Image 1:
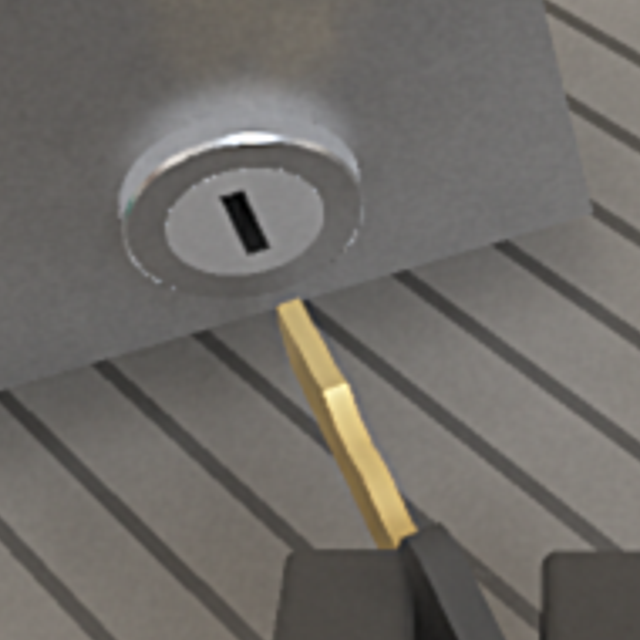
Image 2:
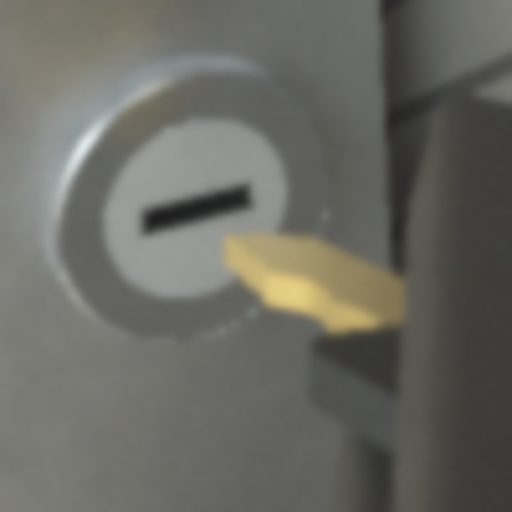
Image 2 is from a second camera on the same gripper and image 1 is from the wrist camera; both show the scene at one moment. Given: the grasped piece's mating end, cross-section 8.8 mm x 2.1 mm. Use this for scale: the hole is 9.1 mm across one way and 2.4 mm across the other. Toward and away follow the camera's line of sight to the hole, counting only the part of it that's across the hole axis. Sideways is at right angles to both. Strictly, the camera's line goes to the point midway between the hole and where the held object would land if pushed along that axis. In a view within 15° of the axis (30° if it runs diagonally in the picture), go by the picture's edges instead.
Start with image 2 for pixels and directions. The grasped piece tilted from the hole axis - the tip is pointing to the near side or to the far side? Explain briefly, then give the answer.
Tip at [242, 249]
20 mm back along its center line: [374, 314]
If it were straight, that would be at [353, 382]
The difference has a component of 31.3 px to the near side
At about 12.29 px/mm, that's 31.3 / 12.29 = 2.5 mm
Its tail end leans asin(2.5 / 20) = 7° that way, so its tip points to the far side
Answer: far side

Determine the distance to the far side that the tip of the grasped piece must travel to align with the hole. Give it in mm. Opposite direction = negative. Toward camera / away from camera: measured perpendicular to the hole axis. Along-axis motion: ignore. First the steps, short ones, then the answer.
Image 2: tip at [242, 249], hole at [196, 208]
Image 1: tip at [288, 311], hole at [245, 222]
Let g be the gap along the axis, d the offset away from image 2's camera, and s the offset to the right in image 2
s ≈ 0.7 mm
In image 2 it looks 4.4 mm out along the axis: 0.54 g + 0.84 d = 4.4
In image 1 it looks 2.4 mm across the axis (right is positive): -0.75 d + 0.66 s = 2.4
Solving: g = 12.2 mm, d = -2.6 mm
Answer: 2.6

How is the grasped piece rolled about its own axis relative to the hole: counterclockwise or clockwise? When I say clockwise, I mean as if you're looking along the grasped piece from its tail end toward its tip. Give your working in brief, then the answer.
Across its tip, its midline runs from [241, 263] to [242, 235]
Matched to the hole, that would run from [244, 263] to [240, 235]
So it's rolled about 12° clockwise
Answer: clockwise

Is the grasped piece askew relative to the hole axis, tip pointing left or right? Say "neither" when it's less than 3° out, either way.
left
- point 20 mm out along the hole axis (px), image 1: [275, 395]
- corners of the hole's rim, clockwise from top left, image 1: [218, 196], [243, 189], [271, 248], [247, 255]
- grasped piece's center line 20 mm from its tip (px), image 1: [377, 493]
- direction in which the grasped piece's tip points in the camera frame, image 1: [-0.42, -0.70, 0.58]
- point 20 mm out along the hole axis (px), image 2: [295, 328]
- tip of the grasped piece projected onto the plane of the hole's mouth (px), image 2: [185, 180]
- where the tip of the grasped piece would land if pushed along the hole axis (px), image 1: [269, 209]
